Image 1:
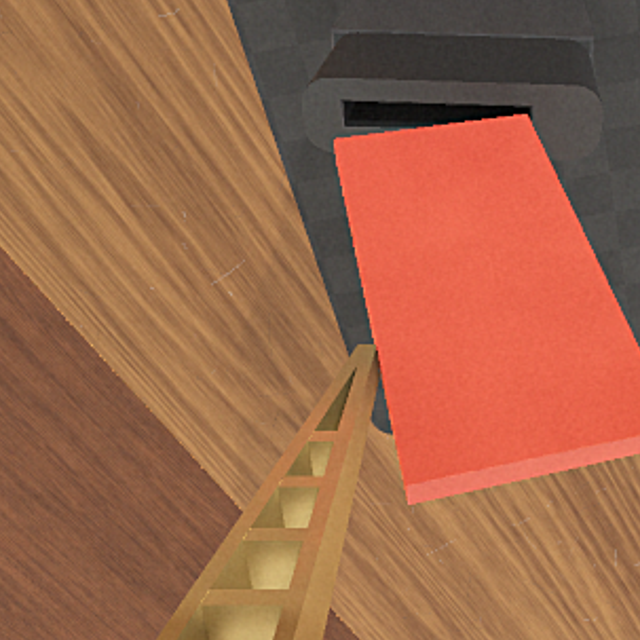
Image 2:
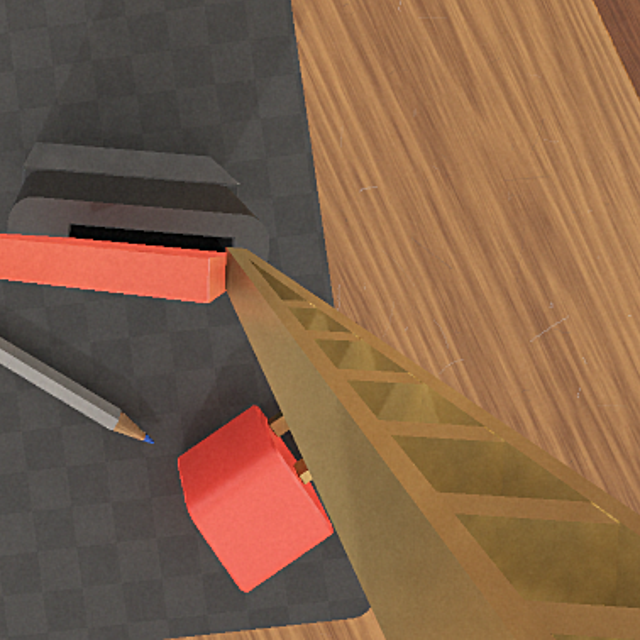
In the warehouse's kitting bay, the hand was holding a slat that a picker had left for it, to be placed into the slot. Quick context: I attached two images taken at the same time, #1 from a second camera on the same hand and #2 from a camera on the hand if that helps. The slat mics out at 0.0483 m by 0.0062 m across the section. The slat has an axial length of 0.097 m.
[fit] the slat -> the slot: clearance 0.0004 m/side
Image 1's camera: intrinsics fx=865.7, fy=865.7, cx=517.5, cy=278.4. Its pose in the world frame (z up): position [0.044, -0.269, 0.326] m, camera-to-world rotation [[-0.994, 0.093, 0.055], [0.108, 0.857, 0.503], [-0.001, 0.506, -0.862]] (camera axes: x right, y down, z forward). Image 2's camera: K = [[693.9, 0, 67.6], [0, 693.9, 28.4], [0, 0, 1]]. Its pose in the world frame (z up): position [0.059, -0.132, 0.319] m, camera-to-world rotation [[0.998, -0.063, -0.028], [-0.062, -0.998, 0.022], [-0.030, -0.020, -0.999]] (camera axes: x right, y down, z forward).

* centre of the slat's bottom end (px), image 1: [432, 136]
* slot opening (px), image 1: [437, 117]
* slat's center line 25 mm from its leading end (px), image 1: [454, 199]
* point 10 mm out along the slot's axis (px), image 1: [433, 130]
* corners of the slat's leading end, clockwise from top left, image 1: [333, 138], [526, 113], [525, 133], [336, 159]
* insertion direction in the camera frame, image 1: [0.00, -0.51, 0.86]
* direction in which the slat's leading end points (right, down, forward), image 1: [-0.27, -0.70, 0.67]
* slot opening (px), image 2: [150, 243]
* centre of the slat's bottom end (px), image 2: [155, 257]
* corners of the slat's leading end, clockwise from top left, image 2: [73, 238], [243, 254], [243, 278], [71, 260]
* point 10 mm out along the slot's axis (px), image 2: [153, 253]
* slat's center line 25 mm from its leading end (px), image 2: [138, 258]
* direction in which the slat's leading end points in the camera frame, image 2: [0.28, 0.29, 0.91]
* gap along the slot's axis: 13.6 mm
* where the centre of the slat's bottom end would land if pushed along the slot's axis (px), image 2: [150, 243]
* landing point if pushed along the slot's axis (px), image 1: [437, 117]

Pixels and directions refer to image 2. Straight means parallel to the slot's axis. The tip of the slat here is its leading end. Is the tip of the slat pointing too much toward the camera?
No

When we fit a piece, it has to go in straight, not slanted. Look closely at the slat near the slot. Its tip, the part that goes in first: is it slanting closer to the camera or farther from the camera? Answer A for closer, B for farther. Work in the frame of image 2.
B

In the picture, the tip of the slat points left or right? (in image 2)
right

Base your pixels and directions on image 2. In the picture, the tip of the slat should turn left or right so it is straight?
left

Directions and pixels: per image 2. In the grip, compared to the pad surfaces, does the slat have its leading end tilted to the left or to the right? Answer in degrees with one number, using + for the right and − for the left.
15

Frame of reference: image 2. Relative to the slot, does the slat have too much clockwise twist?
No.

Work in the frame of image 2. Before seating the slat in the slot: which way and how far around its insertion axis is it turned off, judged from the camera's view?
counterclockwise 2°
